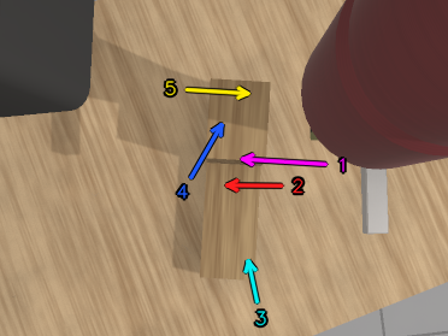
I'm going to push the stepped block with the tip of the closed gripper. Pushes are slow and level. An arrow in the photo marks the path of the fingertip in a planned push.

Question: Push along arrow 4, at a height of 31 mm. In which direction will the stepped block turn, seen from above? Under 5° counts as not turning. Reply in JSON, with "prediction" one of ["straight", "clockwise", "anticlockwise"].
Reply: {"prediction": "clockwise"}
